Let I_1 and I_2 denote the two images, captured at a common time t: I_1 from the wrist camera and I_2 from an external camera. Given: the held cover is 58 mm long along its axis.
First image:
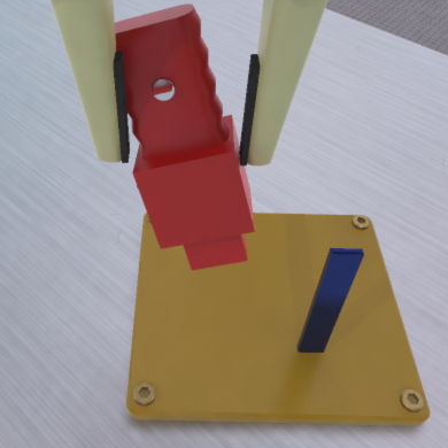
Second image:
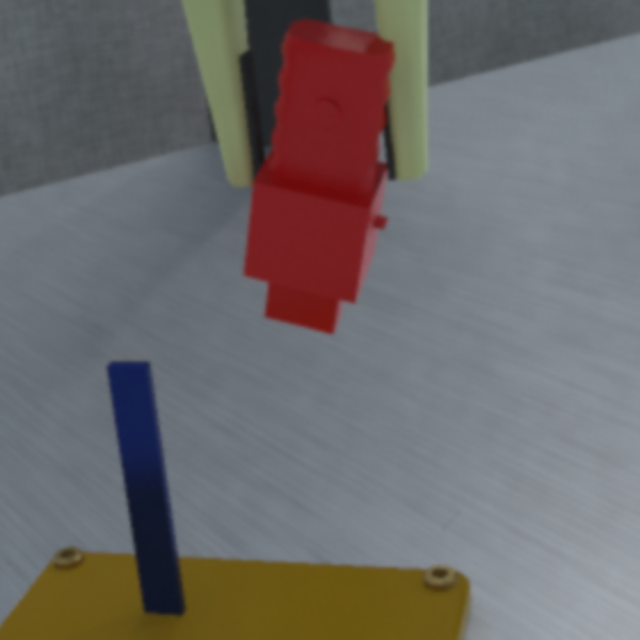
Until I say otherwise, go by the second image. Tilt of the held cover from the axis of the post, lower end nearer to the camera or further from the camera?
further
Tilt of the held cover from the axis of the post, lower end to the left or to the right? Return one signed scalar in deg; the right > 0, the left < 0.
-10
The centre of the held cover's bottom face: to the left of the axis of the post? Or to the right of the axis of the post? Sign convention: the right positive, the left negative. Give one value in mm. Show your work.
Lower end at [302, 316], post at [127, 362]
Gap along the axis ≈ 6.0 mm
Pushed straight on, it lands at [306, 346]
Its miss has a component of 179.0 px to the right
Scale that way ≈ 5.28 px/mm
Offset = 179.0 / 5.28 = 33.9 mm
Final answer: 33.9
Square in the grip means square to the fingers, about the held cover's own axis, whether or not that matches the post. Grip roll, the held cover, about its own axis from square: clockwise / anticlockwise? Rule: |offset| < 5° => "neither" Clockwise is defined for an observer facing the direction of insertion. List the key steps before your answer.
Across its lower end, its midline runs from [268, 307] to [337, 325]
Square in the fingers, that would run from [267, 308] to [337, 324]
So it's rolled about 2° clockwise
Final answer: neither
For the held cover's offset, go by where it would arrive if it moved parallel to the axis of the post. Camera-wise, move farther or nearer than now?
Farther
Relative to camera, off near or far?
Near
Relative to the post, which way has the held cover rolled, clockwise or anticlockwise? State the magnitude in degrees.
0°
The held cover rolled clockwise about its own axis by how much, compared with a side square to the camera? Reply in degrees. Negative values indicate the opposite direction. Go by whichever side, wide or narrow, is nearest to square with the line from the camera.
9
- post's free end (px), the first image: [347, 250]
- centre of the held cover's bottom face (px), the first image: [219, 256]
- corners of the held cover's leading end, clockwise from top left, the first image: [192, 251], [246, 242], [248, 261], [191, 271]
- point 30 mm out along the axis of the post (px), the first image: [379, 165]
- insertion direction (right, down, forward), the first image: [-0.02, 0.71, 0.70]
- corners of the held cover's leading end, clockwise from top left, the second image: [273, 297], [341, 314], [333, 336], [263, 318]
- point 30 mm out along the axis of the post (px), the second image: [105, 211]
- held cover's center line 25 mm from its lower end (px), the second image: [318, 204]
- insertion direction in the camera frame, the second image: [0.12, 0.97, 0.19]
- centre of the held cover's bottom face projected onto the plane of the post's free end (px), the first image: [217, 271]
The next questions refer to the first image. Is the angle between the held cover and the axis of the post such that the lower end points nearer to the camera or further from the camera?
nearer
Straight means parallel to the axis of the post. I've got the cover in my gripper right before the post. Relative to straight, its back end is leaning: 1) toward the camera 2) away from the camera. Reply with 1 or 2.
2
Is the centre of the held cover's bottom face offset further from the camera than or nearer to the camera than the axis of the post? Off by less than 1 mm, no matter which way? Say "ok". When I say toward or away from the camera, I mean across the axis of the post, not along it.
nearer
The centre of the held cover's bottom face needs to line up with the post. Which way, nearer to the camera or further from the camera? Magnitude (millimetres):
17.3 mm further
